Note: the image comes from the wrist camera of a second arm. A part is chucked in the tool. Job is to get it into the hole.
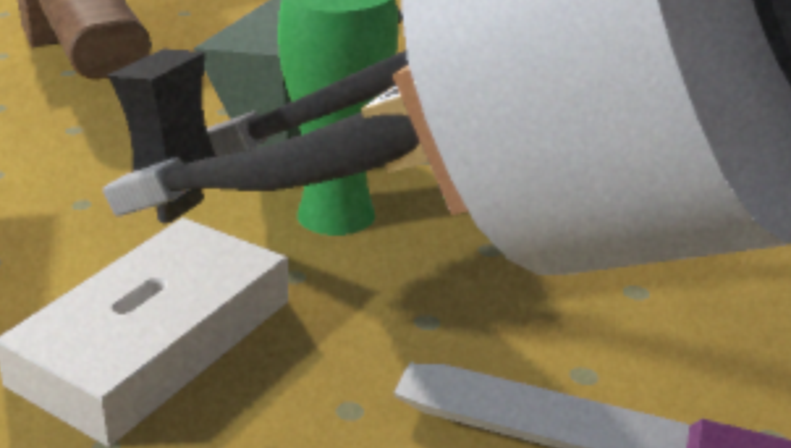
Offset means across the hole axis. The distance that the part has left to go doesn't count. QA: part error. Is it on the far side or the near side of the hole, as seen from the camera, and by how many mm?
Far side, 8.6 mm
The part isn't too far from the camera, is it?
Yes, it is.
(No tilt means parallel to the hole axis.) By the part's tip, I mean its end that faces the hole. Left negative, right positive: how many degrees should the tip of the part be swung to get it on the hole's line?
-4°
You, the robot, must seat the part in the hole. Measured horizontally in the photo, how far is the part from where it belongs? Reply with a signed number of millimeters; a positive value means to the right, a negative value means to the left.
+13.0 mm
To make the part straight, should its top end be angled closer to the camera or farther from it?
It should be angled closer to the camera.
